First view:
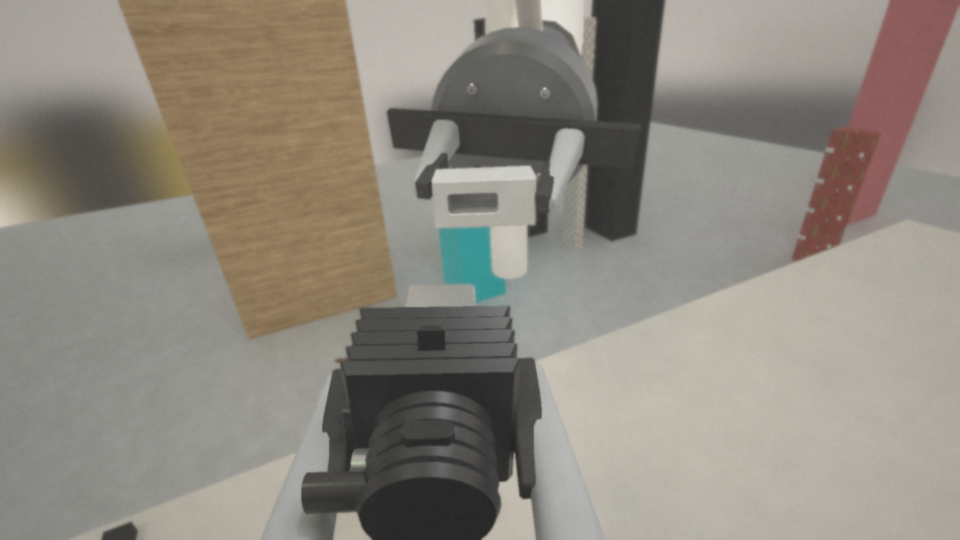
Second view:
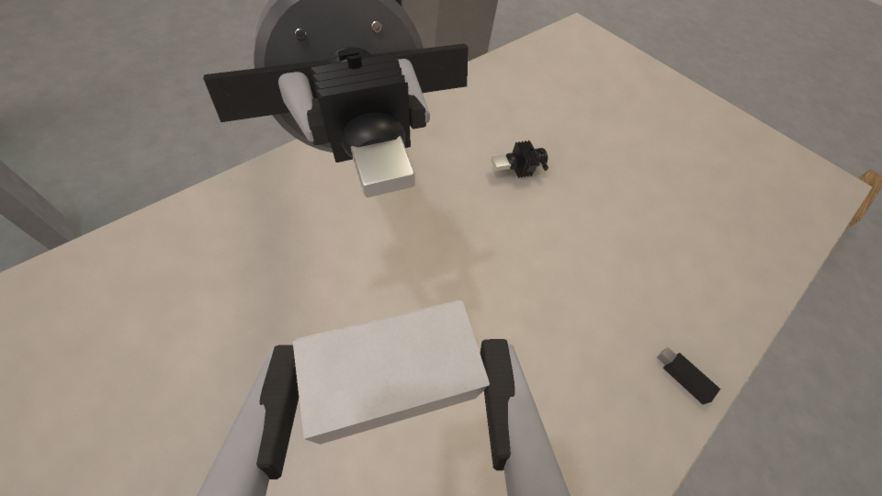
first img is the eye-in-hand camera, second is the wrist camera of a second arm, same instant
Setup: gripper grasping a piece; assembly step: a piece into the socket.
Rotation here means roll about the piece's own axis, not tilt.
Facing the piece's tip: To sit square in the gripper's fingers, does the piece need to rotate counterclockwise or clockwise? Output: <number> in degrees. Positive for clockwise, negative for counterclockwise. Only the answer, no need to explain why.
3

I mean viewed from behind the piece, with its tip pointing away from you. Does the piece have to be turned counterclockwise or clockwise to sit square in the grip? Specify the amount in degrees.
3° counterclockwise

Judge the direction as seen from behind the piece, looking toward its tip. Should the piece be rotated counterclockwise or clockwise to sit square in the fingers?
counterclockwise
